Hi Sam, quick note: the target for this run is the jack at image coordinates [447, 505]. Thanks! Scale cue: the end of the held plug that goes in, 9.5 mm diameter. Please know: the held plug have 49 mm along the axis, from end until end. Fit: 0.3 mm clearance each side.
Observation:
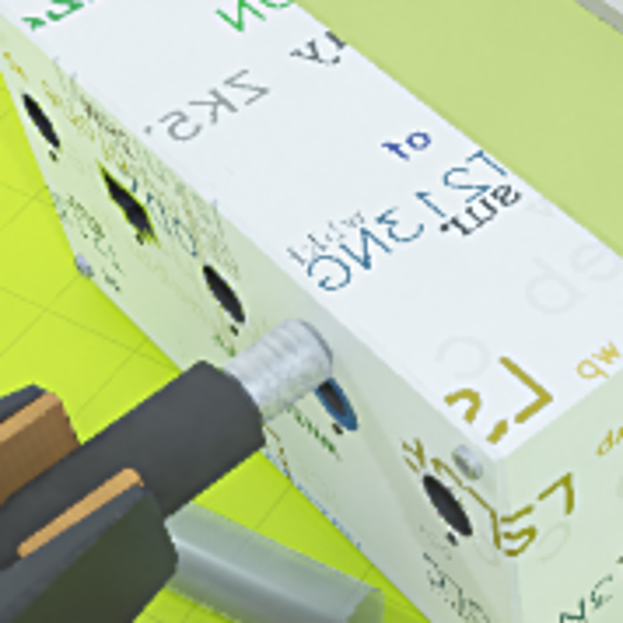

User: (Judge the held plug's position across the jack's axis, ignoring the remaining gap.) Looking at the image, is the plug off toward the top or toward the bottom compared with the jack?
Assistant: It's off toward the top of the image.

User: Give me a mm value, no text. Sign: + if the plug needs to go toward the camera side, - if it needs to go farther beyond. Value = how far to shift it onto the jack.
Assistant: 4

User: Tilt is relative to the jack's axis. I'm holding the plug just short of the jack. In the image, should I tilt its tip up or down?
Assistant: Down

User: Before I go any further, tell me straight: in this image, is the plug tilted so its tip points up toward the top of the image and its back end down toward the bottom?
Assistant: Yes
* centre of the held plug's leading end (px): (316, 342)
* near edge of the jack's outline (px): (458, 500)
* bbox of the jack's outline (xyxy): [422, 474, 472, 537]
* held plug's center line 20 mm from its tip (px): (193, 431)
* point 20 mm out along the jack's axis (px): (324, 598)
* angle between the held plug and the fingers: 0°
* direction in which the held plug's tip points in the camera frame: [0.71, -0.57, 0.42]
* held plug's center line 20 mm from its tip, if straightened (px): (190, 428)
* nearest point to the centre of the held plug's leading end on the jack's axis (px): (445, 506)
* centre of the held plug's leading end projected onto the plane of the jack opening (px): (318, 340)
